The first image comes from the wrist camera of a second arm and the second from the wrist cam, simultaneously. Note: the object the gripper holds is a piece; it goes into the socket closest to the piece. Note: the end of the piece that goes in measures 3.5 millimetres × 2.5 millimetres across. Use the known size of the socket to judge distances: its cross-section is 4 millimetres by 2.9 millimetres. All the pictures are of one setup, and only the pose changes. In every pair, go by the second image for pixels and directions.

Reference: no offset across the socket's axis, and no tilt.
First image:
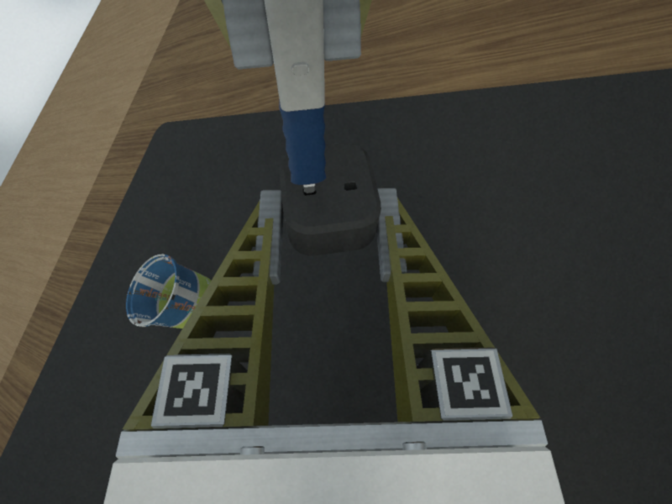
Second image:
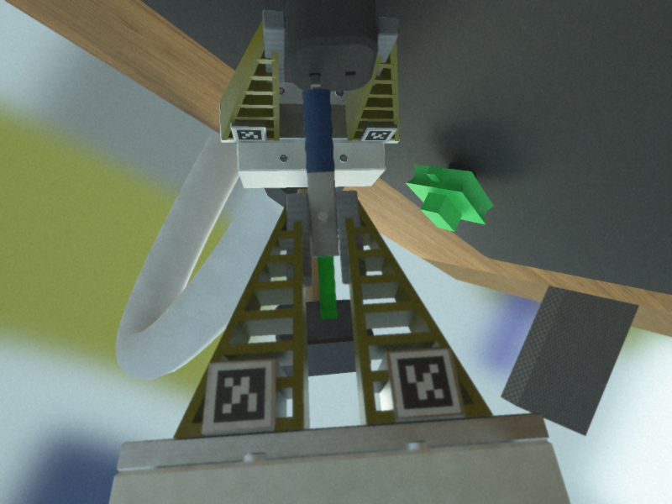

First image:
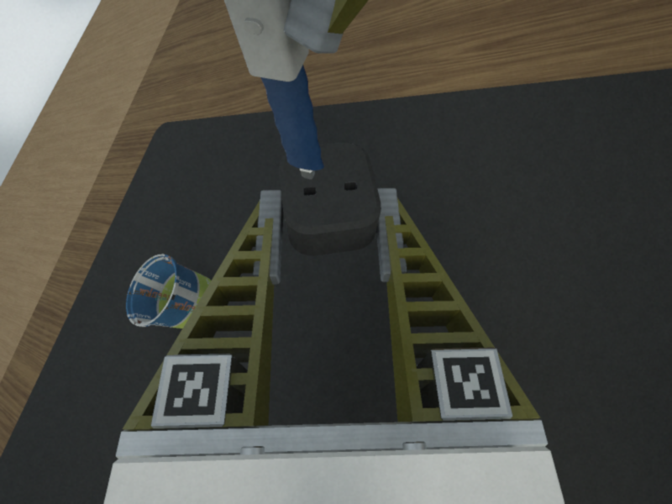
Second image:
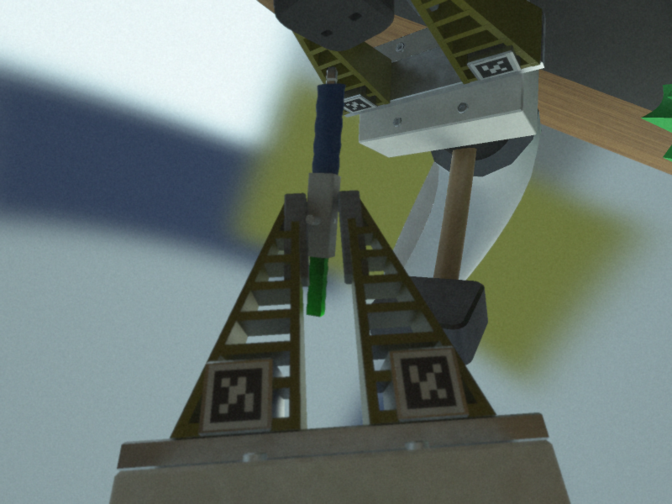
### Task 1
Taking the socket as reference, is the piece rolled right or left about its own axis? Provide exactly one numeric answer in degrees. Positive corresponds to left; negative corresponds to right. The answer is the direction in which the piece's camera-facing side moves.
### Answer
-26.9
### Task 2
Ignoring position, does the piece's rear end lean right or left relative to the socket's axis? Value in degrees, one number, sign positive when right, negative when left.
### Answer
-4.1
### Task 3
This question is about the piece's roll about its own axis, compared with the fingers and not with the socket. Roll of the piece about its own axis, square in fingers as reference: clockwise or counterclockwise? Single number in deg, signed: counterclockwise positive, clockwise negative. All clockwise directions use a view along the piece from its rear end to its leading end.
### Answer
20.4
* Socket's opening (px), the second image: [326, 33]
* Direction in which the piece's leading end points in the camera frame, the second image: [0.07, -0.99, -0.10]
